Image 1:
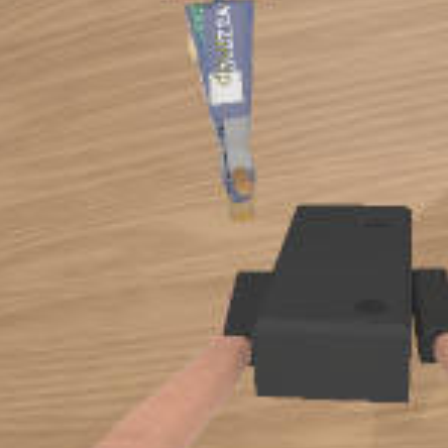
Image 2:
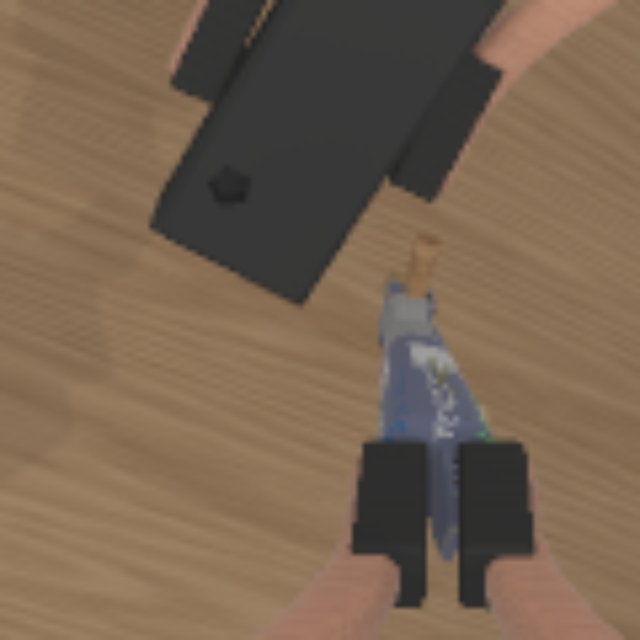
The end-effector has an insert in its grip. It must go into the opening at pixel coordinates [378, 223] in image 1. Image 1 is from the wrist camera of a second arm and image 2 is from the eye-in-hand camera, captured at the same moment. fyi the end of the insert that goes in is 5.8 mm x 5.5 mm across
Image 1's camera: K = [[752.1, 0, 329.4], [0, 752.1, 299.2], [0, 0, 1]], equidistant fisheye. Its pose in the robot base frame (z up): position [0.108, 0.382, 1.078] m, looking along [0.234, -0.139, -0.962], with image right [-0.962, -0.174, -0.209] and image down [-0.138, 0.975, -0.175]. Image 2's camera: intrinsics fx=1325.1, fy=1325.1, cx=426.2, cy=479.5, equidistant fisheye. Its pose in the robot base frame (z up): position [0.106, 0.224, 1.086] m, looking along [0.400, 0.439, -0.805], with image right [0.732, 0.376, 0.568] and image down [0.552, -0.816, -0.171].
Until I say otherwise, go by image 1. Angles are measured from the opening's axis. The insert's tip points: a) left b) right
b

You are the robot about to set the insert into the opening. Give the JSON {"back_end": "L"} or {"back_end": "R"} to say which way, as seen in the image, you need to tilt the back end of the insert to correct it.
{"back_end": "R"}

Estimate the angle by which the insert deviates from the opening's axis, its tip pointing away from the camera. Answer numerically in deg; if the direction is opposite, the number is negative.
-1

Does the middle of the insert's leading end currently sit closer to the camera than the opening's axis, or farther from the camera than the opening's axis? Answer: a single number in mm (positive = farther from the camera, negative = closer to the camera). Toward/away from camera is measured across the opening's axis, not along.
+5

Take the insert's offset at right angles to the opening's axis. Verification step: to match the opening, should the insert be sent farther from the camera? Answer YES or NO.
NO

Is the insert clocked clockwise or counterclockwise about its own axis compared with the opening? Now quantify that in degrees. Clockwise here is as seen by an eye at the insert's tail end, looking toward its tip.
Hard to tell from this view: somewhere between 14° counterclockwise and 51° counterclockwise. A closer look or another angle would help.
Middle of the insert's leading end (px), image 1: (242, 218)
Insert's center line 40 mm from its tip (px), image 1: (223, 50)
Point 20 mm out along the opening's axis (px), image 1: (379, 140)
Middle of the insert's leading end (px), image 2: (399, 283)
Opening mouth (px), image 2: (229, 188)
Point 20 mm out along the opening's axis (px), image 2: (220, 238)
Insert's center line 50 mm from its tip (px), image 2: (434, 460)
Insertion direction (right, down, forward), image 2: [-0.07, -0.55, 0.83]
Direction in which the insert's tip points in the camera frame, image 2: [-0.11, -0.59, 0.80]
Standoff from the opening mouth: 0 mm
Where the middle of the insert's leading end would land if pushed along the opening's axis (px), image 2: (399, 282)
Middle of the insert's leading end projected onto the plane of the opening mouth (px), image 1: (243, 219)

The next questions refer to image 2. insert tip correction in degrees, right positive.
3

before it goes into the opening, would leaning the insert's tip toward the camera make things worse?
yes
